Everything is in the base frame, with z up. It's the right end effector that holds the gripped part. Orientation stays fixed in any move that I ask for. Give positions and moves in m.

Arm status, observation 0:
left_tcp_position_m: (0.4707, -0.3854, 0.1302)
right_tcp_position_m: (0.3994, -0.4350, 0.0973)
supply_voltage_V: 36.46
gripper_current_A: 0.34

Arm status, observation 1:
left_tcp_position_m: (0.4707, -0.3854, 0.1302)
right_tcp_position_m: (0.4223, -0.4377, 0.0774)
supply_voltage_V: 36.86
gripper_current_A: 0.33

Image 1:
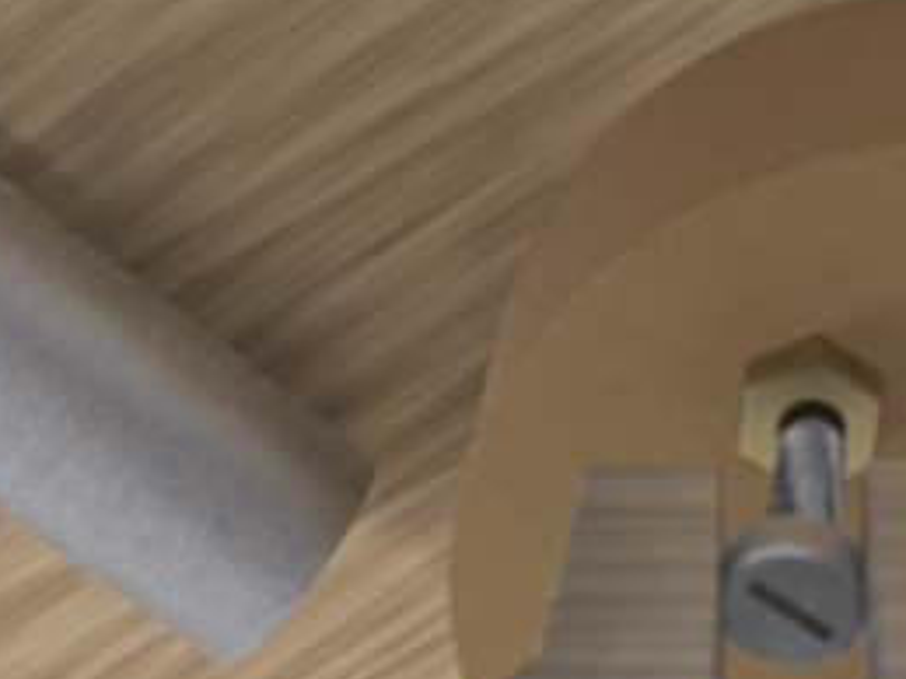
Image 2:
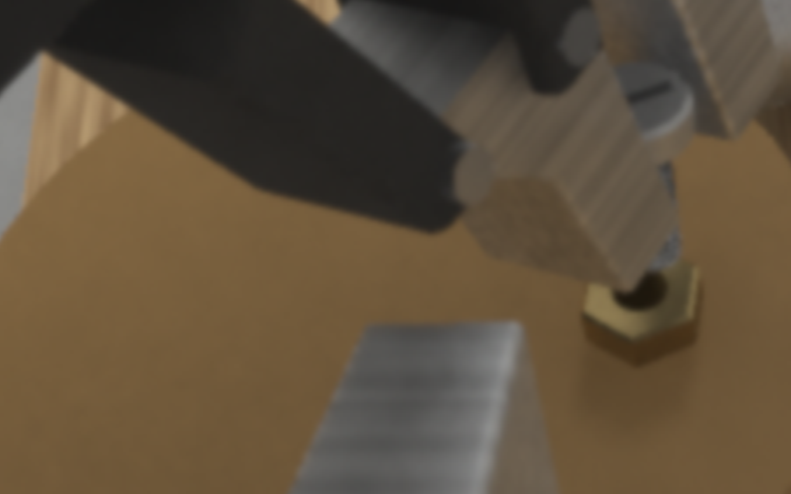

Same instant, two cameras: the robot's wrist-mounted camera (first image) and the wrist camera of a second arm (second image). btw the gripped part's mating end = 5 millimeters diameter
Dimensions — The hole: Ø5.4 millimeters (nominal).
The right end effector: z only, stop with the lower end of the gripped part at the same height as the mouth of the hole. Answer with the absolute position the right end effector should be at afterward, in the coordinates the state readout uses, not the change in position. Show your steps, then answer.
Now at (0.4223, -0.4377, 0.0774)
Move by (0.0000, 0.0000, -0.0072)
x: 0.4223 + 0.0000 = 0.4223
y: -0.4377 + 0.0000 = -0.4377
z: 0.0774 - 0.0072 = 0.0702
Answer: (0.4223, -0.4377, 0.0702)
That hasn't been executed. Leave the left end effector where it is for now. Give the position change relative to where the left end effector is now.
(0.0000, 0.0000, 0.0000)
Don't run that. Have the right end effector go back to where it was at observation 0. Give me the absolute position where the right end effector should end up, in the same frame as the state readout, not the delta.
(0.3994, -0.4350, 0.0973)
